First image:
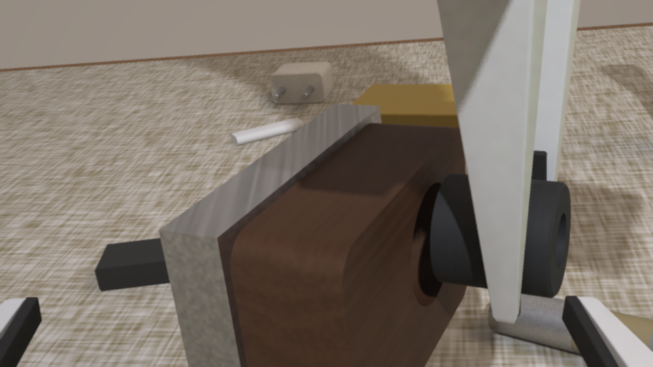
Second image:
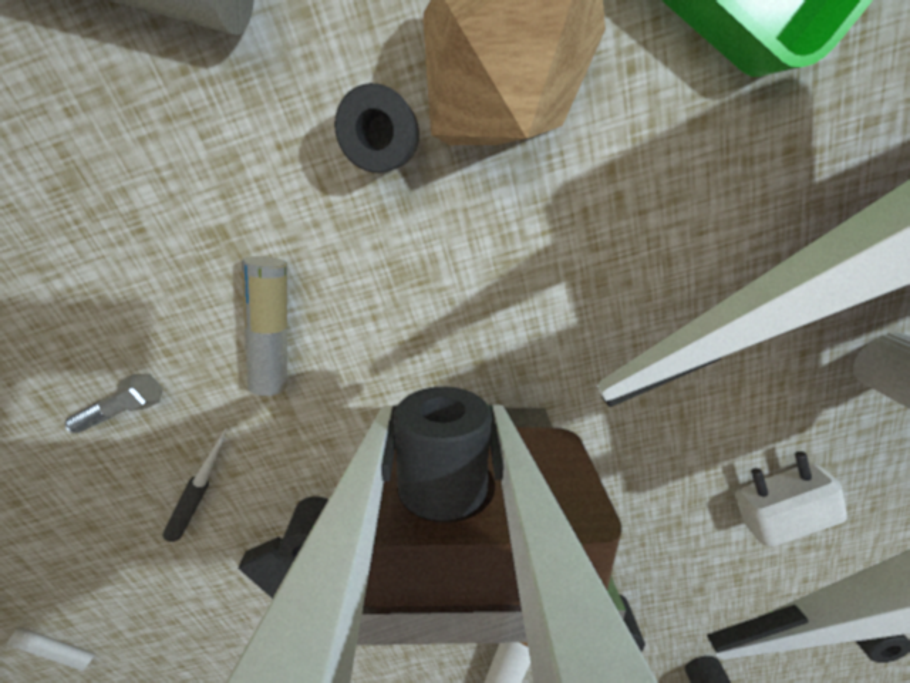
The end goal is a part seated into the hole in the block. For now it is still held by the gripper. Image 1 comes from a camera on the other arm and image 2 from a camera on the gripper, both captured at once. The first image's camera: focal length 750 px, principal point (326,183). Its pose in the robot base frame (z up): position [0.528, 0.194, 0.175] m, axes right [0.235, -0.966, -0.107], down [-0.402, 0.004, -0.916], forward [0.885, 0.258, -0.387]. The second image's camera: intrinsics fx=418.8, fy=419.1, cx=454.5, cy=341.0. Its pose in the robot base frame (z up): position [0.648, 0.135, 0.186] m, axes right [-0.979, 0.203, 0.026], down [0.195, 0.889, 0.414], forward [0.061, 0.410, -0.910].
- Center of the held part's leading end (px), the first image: (448,227)
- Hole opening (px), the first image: (432,244)
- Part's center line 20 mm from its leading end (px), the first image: (549,239)
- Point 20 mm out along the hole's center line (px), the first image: (531,256)
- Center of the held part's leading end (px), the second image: (442,484)
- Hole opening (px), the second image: (446,483)
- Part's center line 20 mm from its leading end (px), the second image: (442,417)
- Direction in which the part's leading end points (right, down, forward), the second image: [-0.01, 0.91, 0.41]
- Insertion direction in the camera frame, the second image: [-0.01, 0.91, 0.41]
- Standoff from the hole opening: 3 mm
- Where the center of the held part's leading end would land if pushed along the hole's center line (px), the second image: (442,494)
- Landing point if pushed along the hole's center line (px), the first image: (433,225)
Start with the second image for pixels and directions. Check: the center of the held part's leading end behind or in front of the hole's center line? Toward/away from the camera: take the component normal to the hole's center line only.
In front
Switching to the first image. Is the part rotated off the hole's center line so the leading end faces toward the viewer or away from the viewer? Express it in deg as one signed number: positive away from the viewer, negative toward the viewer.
0
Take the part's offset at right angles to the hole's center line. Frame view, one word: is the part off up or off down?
up
